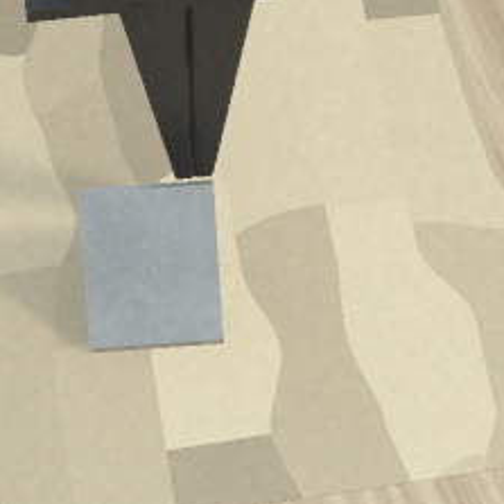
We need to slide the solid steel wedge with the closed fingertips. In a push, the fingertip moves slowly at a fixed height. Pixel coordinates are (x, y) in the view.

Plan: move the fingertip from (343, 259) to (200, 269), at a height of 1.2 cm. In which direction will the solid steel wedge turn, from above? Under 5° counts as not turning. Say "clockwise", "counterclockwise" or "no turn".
no turn
